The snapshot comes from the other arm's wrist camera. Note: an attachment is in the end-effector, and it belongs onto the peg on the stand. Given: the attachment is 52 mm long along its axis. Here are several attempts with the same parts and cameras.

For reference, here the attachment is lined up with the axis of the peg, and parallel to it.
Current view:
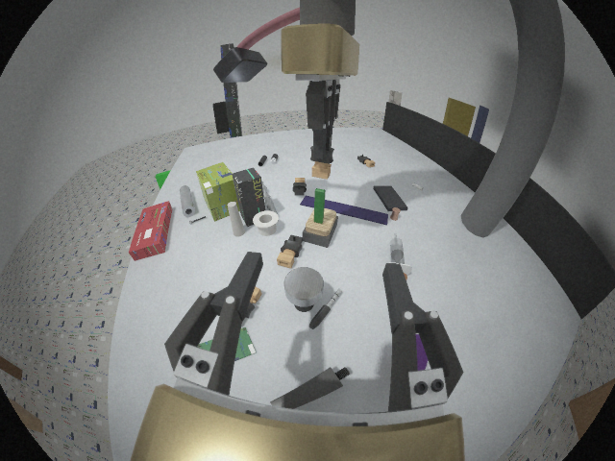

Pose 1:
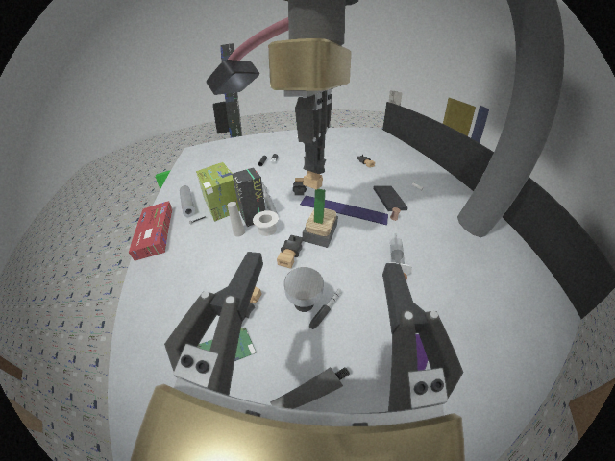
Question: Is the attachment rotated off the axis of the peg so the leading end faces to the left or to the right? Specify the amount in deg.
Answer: Left, 3 degrees
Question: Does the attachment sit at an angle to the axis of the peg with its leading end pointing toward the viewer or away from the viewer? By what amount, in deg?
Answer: Toward, 5 degrees
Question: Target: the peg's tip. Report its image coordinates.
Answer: (320, 189)

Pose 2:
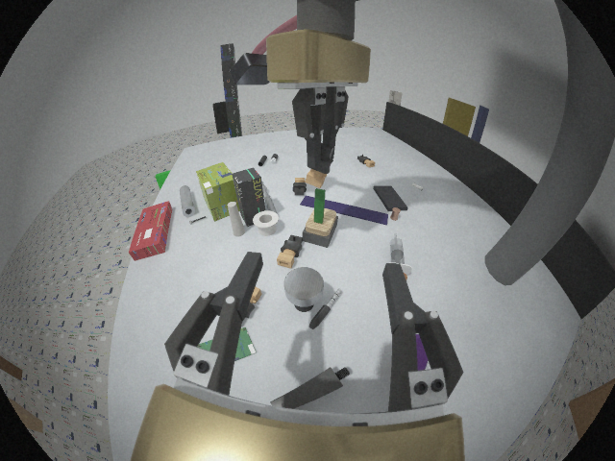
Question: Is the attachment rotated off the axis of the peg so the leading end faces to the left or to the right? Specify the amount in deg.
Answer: Left, 12 degrees
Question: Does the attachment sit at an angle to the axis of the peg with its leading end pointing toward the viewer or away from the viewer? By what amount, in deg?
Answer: Away, 3 degrees
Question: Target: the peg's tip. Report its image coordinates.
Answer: (320, 189)

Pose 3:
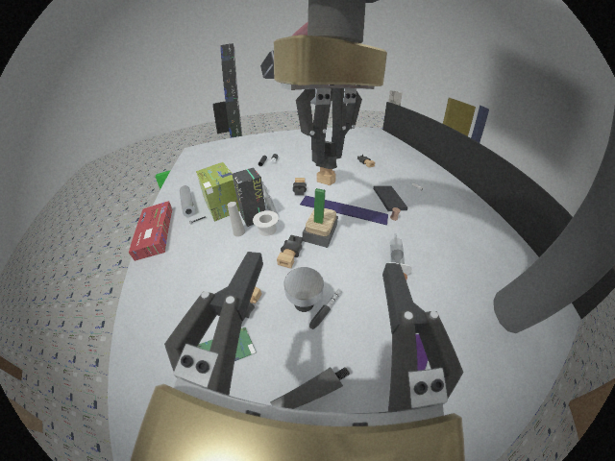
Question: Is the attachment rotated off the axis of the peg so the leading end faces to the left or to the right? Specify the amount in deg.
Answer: Right, 3 degrees
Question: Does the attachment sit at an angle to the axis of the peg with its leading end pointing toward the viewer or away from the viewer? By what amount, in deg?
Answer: Toward, 7 degrees
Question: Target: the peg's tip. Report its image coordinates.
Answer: (320, 189)

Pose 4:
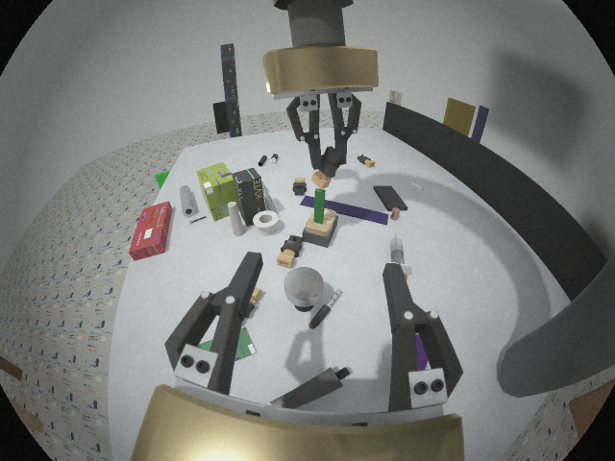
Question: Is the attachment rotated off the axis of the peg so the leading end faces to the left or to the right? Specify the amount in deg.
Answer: Left, 18 degrees
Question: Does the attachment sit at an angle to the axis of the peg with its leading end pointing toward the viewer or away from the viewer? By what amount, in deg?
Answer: Away, 6 degrees
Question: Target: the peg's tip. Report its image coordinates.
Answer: (320, 189)

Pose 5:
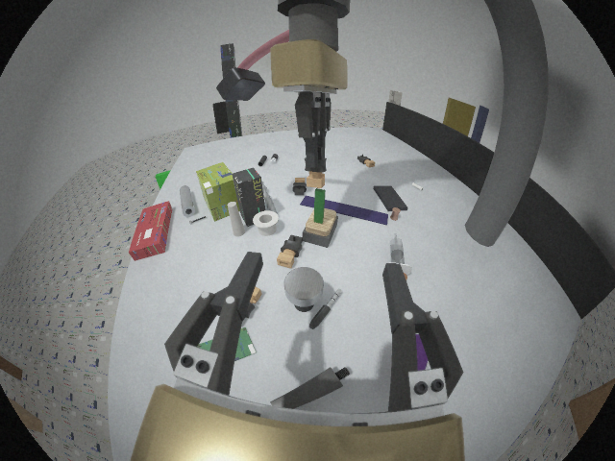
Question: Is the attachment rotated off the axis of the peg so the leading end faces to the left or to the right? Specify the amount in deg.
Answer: Right, 3 degrees
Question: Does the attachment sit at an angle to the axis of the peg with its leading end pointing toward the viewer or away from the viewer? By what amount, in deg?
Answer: Toward, 8 degrees
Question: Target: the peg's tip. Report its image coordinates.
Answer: (320, 189)

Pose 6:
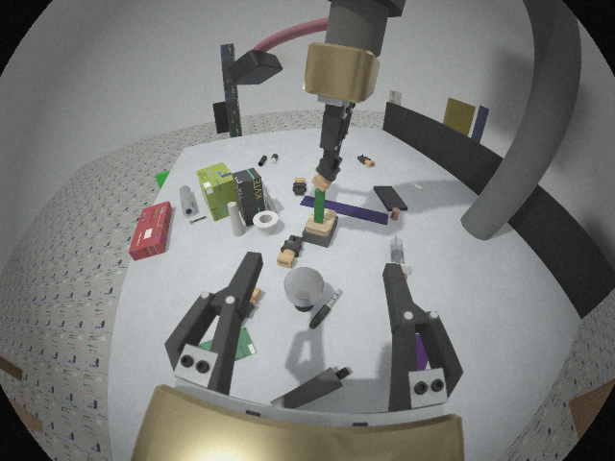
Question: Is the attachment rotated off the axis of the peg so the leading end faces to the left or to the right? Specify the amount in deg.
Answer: Left, 17 degrees
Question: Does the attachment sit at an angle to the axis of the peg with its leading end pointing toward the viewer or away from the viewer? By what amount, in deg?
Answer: Away, 14 degrees
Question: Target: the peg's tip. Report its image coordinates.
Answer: (320, 189)

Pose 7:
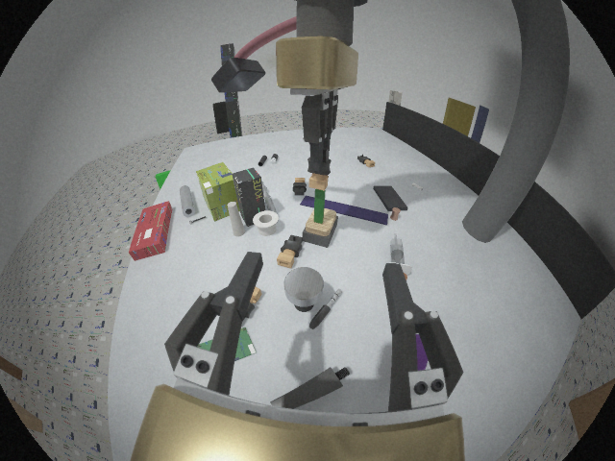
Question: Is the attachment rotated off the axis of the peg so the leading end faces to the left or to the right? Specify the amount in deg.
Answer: 0 degrees
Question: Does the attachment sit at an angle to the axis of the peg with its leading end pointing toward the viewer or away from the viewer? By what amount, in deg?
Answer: 0 degrees
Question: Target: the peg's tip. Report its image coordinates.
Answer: (320, 189)
